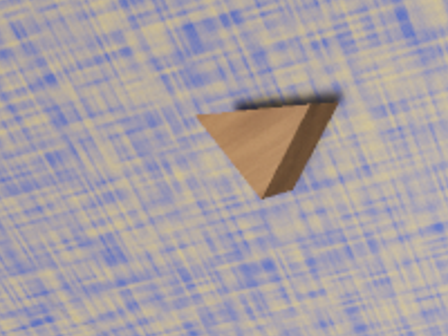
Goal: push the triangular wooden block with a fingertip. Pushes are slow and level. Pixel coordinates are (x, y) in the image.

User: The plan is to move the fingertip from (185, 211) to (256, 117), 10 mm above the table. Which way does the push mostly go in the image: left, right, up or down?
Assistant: up

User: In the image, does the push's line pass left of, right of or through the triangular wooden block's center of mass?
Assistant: Left of it

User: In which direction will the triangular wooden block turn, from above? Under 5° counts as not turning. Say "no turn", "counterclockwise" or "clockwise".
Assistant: clockwise
